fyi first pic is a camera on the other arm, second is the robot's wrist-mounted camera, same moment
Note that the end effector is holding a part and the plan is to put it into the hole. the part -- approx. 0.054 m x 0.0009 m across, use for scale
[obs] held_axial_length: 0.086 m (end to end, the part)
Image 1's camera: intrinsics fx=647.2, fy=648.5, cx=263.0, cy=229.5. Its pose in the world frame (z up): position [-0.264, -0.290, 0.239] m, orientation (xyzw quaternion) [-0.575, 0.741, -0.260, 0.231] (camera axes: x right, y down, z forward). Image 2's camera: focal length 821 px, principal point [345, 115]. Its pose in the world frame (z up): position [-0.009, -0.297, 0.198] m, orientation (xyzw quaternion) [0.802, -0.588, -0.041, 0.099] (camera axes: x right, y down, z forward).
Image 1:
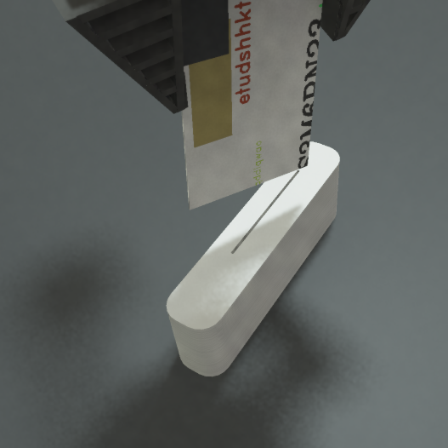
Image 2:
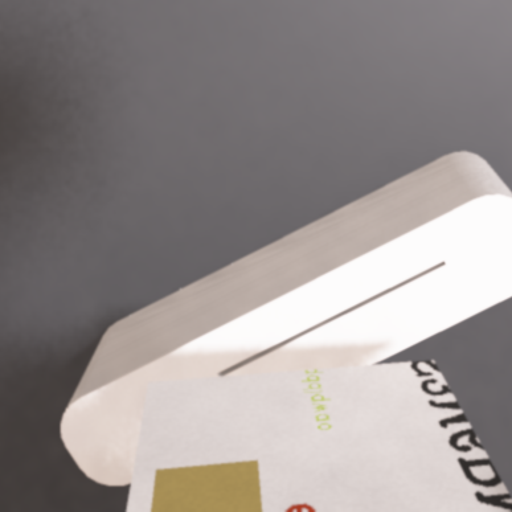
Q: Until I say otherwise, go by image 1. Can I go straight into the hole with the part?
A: Not yet. Tilt the part's back end 4.0° left and 4.9° towards the camera, pivoting on its leading end. Roll it 27.1° counterclockwise, as seen from its back end. Shift the part 6.1 mm right and 4.7 mm away from the camera. Then guide it straight in.
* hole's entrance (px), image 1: [267, 209]
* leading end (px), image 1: [250, 186]
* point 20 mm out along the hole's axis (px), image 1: [265, 176]
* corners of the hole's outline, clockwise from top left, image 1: [296, 171], [298, 172], [234, 252], [232, 250]
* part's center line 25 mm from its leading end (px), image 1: [251, 135]
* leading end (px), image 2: [294, 372]
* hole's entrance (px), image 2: [331, 319]
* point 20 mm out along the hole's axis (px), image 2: [334, 367]
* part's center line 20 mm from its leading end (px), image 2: [305, 429]
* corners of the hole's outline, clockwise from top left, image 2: [221, 371], [439, 262], [442, 267], [224, 375]
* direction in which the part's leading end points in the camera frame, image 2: [-0.15, -0.16, 0.97]
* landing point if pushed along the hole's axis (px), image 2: [295, 326]
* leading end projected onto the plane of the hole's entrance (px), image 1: [253, 219]
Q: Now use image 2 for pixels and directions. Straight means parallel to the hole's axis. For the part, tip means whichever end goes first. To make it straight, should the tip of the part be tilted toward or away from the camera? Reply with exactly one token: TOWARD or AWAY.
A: TOWARD
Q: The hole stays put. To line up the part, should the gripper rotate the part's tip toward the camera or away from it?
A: Rotate the tip 2.3° toward the camera.
